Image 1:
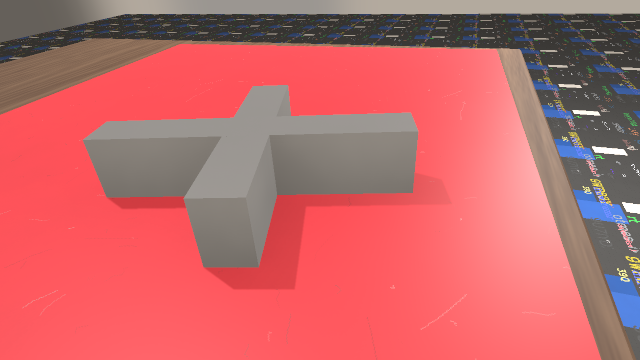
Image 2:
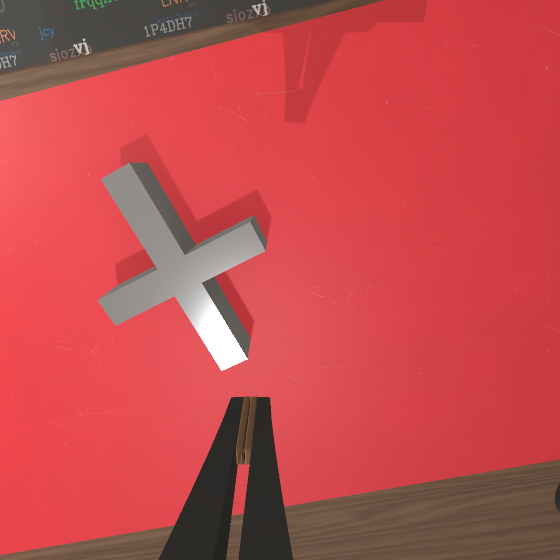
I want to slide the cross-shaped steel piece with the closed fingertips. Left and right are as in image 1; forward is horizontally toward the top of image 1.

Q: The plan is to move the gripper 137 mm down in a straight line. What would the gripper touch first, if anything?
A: Nothing
